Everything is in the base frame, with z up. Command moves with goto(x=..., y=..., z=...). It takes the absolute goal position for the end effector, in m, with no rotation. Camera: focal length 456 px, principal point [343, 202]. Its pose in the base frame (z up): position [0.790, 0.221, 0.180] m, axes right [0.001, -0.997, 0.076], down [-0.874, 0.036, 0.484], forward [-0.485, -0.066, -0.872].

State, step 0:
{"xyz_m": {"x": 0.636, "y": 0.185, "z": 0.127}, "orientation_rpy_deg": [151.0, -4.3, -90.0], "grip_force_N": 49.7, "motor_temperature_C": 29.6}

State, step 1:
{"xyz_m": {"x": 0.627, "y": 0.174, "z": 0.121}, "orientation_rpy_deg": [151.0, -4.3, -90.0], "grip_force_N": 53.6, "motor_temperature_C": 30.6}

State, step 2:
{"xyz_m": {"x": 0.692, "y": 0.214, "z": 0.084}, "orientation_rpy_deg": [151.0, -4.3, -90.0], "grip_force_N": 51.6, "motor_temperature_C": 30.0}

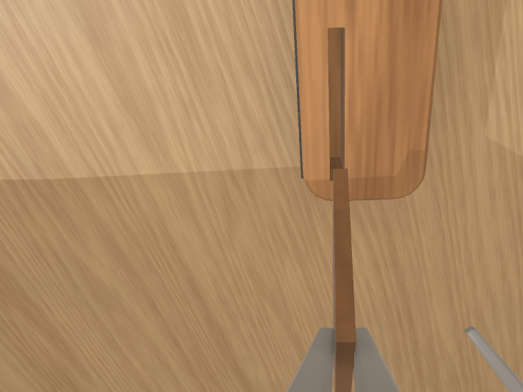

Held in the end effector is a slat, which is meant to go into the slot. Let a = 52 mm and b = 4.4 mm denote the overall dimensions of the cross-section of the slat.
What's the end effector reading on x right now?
0.692
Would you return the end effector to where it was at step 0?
goto(x=0.636, y=0.185, z=0.127)
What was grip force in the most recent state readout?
51.6 N
